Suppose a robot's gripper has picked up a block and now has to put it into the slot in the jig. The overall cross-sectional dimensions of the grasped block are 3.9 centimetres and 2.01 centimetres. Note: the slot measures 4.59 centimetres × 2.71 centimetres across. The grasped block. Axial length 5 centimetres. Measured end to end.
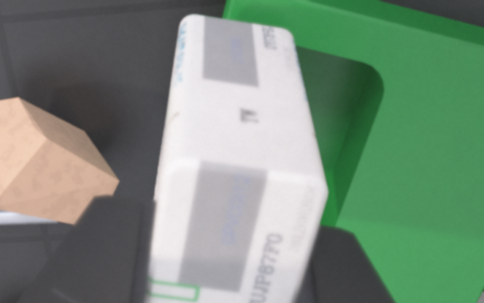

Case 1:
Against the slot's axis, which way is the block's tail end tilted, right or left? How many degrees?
1.3 deg right
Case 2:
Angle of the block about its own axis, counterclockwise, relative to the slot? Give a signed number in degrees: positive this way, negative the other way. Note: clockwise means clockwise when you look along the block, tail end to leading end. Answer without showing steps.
4.1
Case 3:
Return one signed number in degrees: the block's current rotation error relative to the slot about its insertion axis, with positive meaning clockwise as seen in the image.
-4.1
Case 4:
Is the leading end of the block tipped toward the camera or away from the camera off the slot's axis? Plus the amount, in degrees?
6.8 deg toward
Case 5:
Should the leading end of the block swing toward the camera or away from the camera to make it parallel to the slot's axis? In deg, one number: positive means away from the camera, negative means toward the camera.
6.8
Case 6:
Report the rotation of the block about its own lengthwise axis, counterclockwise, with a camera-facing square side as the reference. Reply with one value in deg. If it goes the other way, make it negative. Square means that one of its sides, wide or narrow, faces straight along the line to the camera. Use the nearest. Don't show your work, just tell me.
-10.5
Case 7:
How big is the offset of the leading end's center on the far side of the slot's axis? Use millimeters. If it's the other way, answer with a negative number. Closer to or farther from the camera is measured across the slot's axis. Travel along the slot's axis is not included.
-11.6
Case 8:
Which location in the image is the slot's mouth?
(288, 162)
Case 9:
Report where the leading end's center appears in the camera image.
(219, 119)
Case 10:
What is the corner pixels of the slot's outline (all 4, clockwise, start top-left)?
(253, 34), (393, 69), (318, 272), (196, 243)
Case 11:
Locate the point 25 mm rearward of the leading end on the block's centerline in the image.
(220, 191)
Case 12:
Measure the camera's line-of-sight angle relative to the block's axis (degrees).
27.3
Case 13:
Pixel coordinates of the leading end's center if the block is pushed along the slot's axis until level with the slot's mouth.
(220, 110)
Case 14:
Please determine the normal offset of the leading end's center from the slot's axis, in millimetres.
17.3
